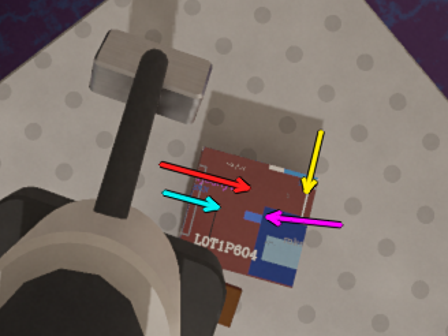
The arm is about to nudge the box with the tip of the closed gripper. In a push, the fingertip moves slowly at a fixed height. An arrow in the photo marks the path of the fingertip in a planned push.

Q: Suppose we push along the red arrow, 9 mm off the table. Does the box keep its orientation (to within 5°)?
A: No.
